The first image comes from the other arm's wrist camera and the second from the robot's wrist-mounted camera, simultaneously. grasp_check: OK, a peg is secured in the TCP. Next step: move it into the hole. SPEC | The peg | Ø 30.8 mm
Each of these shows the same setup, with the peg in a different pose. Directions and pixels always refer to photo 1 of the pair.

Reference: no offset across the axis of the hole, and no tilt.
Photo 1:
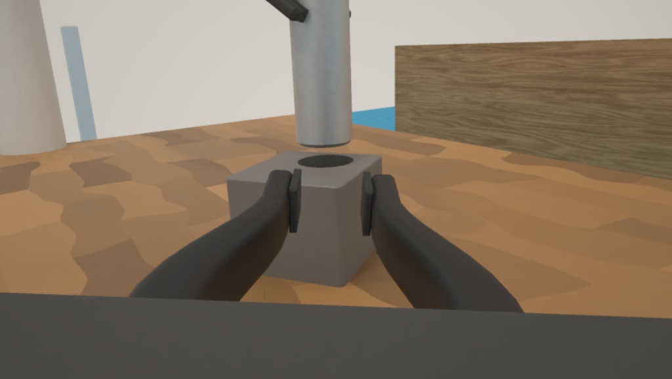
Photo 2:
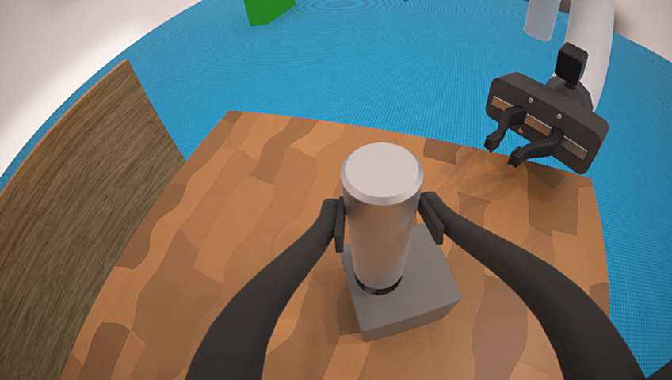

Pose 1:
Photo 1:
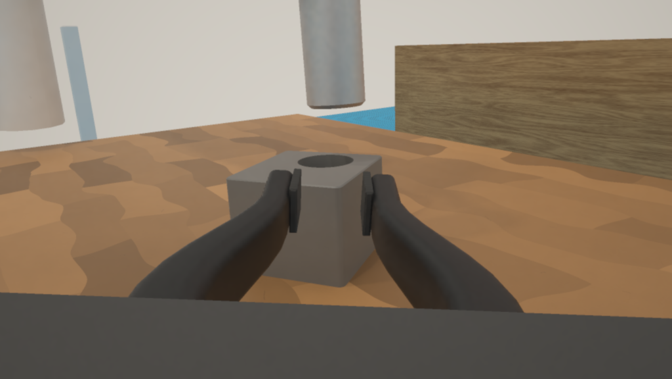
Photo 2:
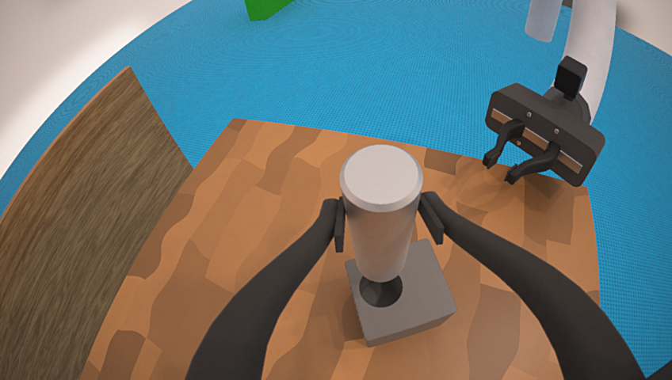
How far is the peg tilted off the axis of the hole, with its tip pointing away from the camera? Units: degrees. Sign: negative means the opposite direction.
-2
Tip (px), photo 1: [336, 106]
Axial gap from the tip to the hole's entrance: 30.2 mm

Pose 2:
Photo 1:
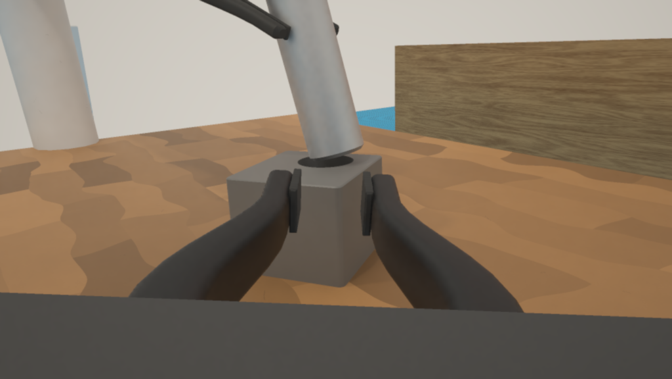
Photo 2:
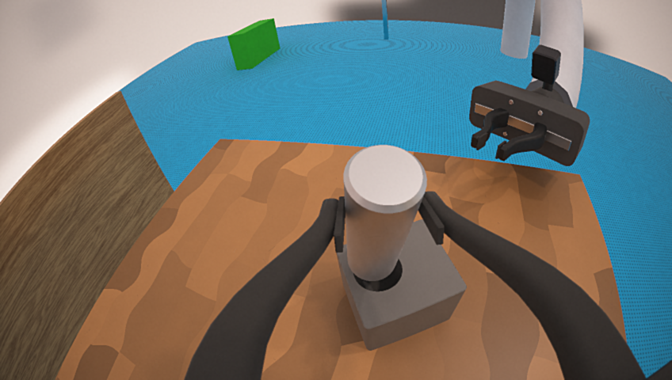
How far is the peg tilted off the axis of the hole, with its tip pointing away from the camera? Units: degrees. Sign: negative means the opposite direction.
-6
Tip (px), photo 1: [337, 153]
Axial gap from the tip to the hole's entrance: 3.9 mm

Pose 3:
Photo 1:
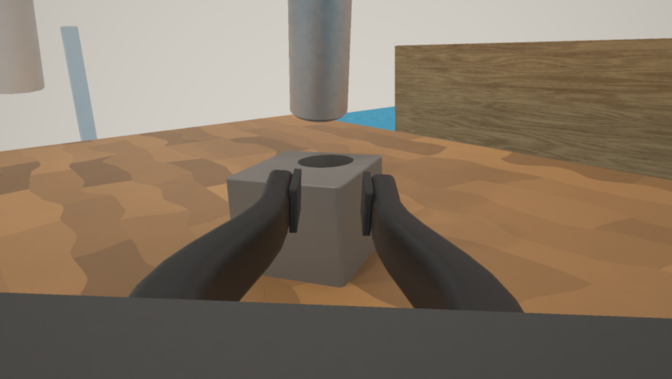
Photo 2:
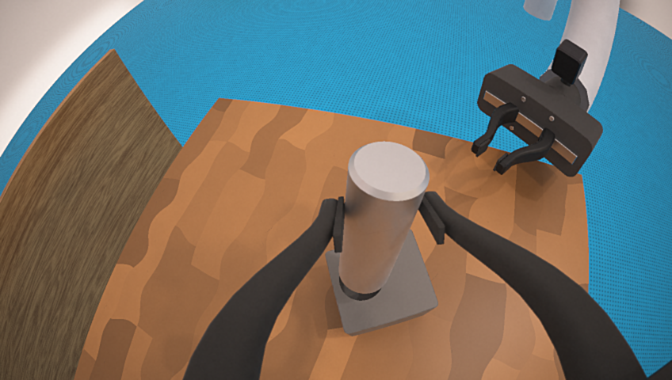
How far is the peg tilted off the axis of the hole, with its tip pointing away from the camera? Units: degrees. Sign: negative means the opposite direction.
+13
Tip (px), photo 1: [318, 113]
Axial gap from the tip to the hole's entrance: 26.6 mm
